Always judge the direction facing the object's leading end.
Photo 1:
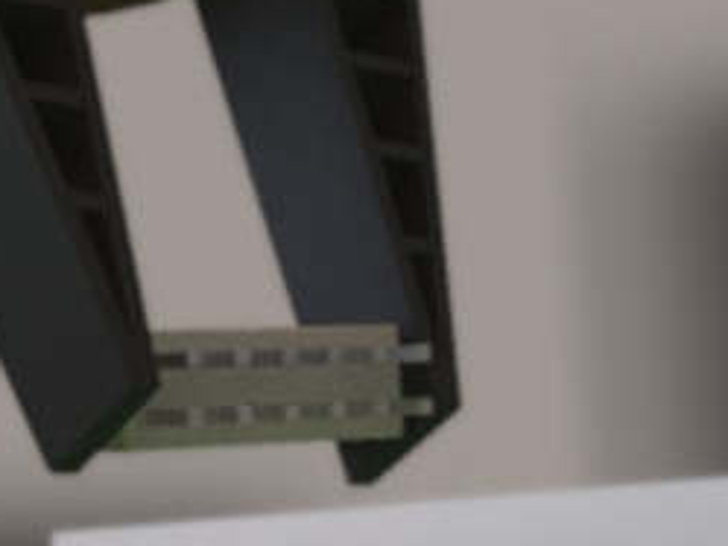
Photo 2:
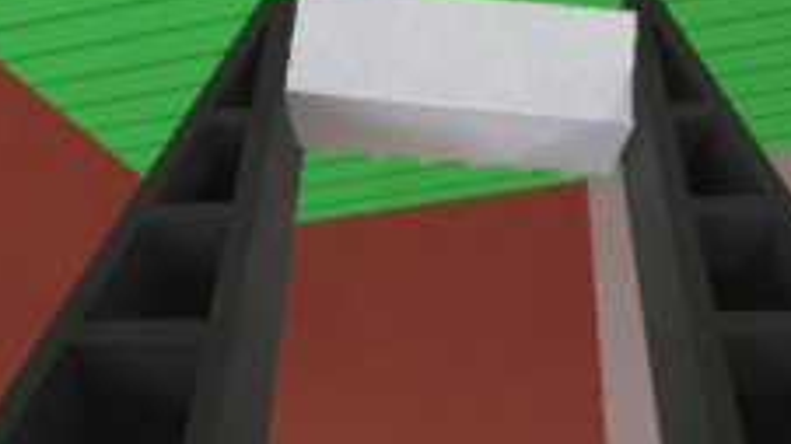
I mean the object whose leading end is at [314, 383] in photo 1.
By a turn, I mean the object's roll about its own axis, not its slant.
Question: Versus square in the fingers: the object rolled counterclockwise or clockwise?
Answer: Counterclockwise
